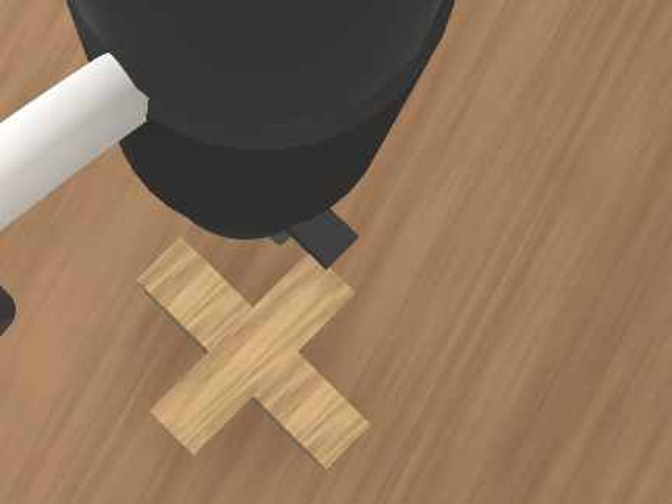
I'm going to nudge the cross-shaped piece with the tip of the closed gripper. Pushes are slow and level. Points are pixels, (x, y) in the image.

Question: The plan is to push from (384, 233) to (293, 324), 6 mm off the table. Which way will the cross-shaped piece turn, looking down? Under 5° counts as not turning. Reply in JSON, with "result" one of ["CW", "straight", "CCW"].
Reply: {"result": "straight"}
